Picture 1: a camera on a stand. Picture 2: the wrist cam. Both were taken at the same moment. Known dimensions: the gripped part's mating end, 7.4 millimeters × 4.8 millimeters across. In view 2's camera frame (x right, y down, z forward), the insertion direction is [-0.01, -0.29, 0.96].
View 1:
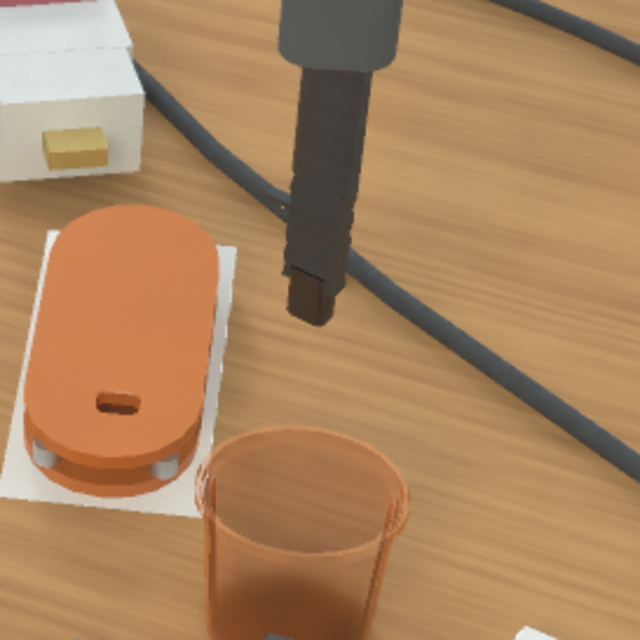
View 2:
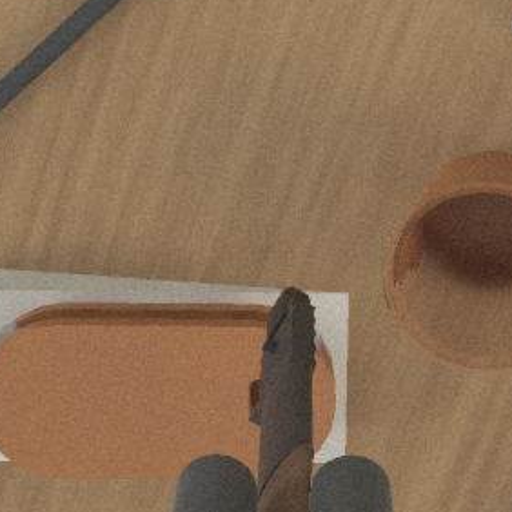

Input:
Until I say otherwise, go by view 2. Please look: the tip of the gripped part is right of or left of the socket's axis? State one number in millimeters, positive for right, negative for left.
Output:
3.6

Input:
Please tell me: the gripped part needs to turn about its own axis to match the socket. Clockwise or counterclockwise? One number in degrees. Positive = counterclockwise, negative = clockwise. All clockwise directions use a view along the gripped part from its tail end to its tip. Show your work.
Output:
Across its tip, its midline runs from x=275, y=301 to x=302, y=315
Matched to the socket, that would run from x=273, y=308 to x=304, y=308
So it's rolled about 29° clockwise
=> 29

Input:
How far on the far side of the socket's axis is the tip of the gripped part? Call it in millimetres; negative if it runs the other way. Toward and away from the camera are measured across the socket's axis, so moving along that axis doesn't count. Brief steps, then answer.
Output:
View 2: tip at x=288, y=308, socket at x=263, y=399
View 1: tip at x=309, y=312, socket at x=117, y=402
Let g be the gap along the axis, d the offset away from view 2's camera, and s the offset to the right in view 2
s ≈ 3.6 mm
In view 2 it looks -14.2 mm out along the axis: 0.46 g + 0.89 d - 0.01 s = -14.2
In view 1 it looks 16.0 mm out along the axis: 0.71 g + 0.08 d - 0.7 s = 16.0
Solving: g = 29.6 mm, d = -31.2 mm
=> -31.2
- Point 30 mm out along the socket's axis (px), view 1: x=123, y=275
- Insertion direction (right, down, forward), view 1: [0.05, 0.68, 0.73]
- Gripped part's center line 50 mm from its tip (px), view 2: x=284, y=472
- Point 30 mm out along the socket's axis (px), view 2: x=258, y=484
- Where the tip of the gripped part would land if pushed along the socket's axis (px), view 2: x=290, y=240
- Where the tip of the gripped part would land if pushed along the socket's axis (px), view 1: x=295, y=439
